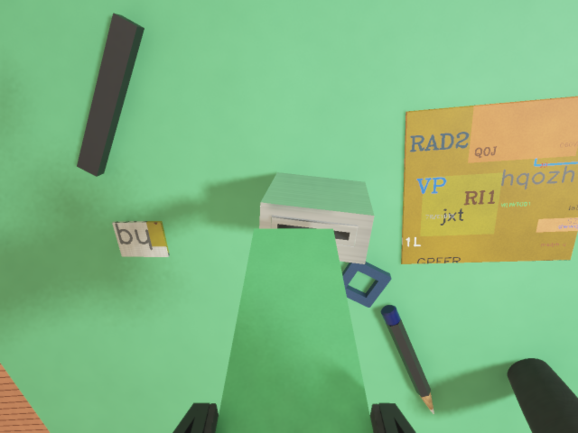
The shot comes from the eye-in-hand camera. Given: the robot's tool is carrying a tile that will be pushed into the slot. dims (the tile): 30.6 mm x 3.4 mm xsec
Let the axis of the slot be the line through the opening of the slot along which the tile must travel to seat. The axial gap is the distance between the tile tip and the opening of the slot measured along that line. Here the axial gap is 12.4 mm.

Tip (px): (293, 232)
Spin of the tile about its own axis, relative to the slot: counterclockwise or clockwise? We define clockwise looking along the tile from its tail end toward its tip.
Counterclockwise
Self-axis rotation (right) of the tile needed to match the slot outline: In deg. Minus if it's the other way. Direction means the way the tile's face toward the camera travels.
4.6
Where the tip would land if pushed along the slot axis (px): (296, 219)
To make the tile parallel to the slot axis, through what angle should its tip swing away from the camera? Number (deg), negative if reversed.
5.2
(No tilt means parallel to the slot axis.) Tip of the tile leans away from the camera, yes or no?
No
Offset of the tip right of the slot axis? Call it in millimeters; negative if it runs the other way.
-7.8
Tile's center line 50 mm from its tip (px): (293, 332)
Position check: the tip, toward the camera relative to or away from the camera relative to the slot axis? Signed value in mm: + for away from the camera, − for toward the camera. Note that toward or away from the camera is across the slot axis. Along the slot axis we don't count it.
-4.4
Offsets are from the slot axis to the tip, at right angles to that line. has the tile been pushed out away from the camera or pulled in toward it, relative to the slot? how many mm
pulled in toward the camera, 4.4 mm
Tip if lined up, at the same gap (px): (311, 245)
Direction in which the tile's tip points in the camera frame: [0.01, -0.50, 0.86]
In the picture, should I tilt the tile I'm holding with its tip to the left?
No
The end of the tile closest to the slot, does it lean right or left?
It leans left.
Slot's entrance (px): (313, 232)
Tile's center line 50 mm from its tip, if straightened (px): (272, 316)
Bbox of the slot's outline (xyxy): [276, 223, 350, 240]
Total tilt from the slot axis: 8.9 degrees
